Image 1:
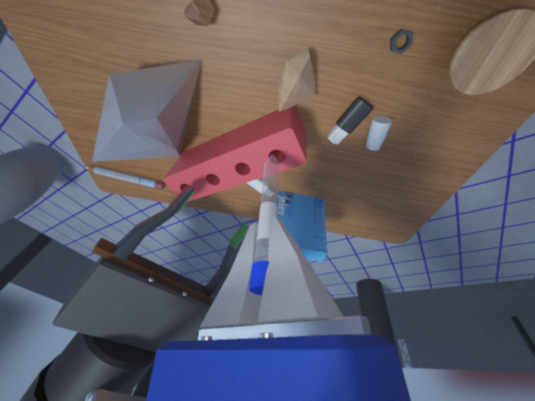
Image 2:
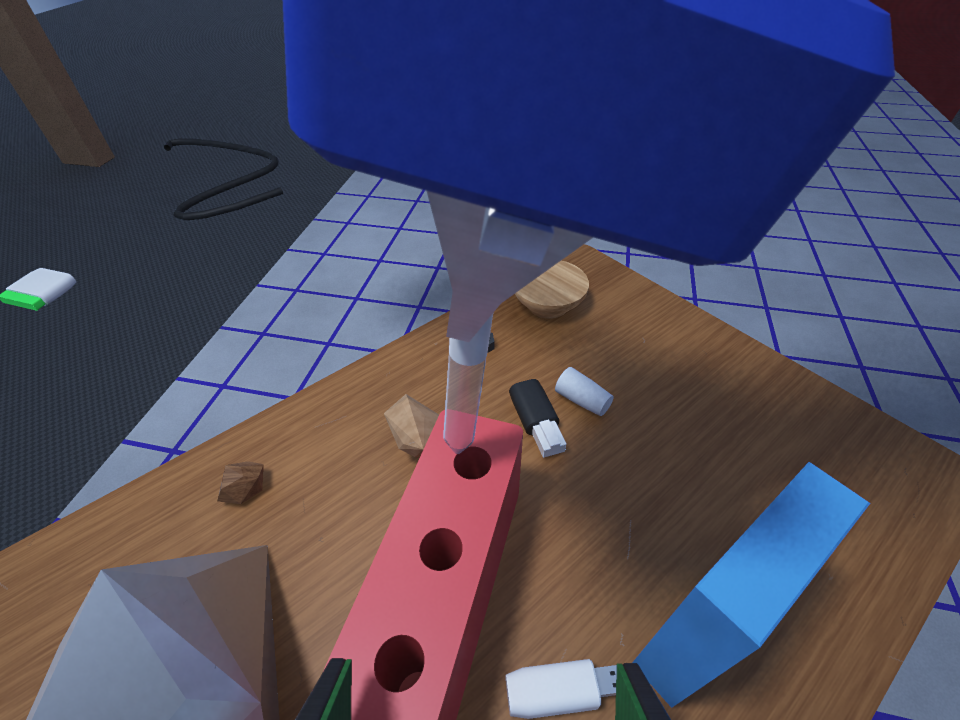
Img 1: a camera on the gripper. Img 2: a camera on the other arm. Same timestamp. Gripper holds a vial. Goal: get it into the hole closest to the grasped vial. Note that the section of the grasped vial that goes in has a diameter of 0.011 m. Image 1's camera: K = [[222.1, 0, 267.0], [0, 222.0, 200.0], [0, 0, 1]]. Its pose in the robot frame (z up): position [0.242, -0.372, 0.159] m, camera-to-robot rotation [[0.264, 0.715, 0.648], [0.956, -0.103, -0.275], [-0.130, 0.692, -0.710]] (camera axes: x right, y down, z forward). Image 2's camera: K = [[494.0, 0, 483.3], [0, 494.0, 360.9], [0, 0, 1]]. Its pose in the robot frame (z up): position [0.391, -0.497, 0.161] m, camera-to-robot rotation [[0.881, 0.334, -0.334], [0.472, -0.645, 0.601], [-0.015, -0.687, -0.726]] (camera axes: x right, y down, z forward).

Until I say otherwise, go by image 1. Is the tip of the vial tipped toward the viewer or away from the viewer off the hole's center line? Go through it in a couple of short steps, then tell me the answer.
If it were straight, the vial would be seen about 33° from end-on
It's seen about 38° from end-on
Its back end leans 38 - 33 = 5° away from the viewer, so its tip points toward the viewer
Answer: Toward
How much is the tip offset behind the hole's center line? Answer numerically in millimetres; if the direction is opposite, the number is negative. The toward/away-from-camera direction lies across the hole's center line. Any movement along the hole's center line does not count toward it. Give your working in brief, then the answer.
Image 1: tip at (272, 156), hole at (276, 157)
Image 2: tip at (457, 450), hole at (472, 462)
Let g be the gap along the axis, d the offset away from image 1's camera, and s the offset to the right in image 1
s ≈ -3.6 mm
In image 1 it looks 0.2 mm out along the axis: 0.55 g + 0.83 d + 0.01 s = 0.2
In image 2 it looks 4.5 mm out along the axis: 0.53 g - 0.7 d + 0.48 s = 4.5
Solving: g = 6.5 mm, d = -4.0 mm
Answer: -4.0
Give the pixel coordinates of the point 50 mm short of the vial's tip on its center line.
(269, 203)
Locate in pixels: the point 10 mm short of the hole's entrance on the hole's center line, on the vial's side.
(275, 163)
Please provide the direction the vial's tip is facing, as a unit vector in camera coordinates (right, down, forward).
[0.06, -0.76, 0.65]
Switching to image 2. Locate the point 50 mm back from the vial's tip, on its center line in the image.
(467, 357)
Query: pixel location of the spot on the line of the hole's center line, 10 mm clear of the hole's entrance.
(471, 447)
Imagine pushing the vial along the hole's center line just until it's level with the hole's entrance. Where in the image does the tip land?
(458, 460)
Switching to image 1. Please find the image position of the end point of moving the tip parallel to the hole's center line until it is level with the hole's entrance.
(273, 152)
